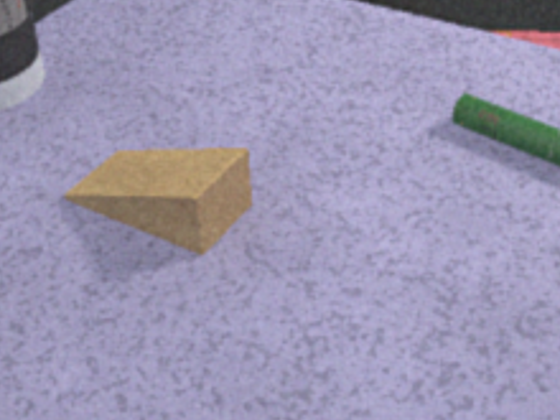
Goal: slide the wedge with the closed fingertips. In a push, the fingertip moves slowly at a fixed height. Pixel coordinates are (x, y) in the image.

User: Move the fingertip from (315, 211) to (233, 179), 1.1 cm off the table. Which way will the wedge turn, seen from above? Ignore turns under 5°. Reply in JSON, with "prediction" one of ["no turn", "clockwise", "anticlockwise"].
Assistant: {"prediction": "anticlockwise"}
